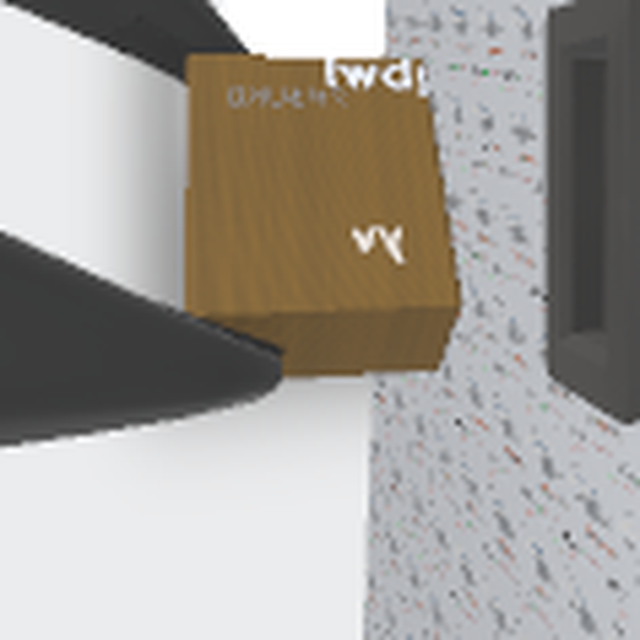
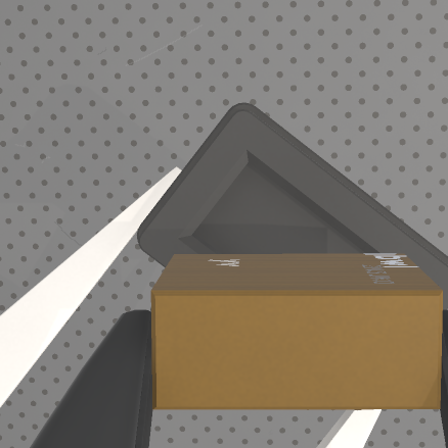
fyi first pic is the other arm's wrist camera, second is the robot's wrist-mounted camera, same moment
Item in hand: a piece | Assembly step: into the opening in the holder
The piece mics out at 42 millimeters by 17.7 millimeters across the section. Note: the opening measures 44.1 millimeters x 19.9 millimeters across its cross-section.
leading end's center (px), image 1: x=433, y=209
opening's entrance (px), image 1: x=581, y=198
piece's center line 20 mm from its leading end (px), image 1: x=289, y=211
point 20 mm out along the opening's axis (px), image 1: x=451, y=200
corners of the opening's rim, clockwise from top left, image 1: x=561, y=59, x=603, y=49, x=603, y=354, x=561, y=333
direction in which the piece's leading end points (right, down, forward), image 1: [0.95, 0.00, 0.30]
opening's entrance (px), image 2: x=301, y=263
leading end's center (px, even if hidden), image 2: x=289, y=300
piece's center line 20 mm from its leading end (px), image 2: x=293, y=327
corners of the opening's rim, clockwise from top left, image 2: x=248, y=162, x=412, y=289, x=353, y=361, x=190, y=236
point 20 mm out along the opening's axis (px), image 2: x=306, y=282
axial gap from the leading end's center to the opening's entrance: 23.6 mm
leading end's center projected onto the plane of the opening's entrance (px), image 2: x=285, y=275
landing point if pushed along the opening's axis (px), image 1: x=590, y=206
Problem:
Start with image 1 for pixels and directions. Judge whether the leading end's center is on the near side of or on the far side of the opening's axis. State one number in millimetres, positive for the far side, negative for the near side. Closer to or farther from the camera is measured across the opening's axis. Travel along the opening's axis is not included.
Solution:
-4.2
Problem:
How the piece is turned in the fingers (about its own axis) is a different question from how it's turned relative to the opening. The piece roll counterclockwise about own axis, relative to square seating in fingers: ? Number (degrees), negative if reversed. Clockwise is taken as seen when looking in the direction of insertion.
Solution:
0
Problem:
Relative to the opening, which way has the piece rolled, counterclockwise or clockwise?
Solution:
counterclockwise
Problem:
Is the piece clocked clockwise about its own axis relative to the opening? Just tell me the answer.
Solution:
no
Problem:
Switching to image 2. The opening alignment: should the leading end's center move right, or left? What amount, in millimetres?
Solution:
right, 3.4 mm
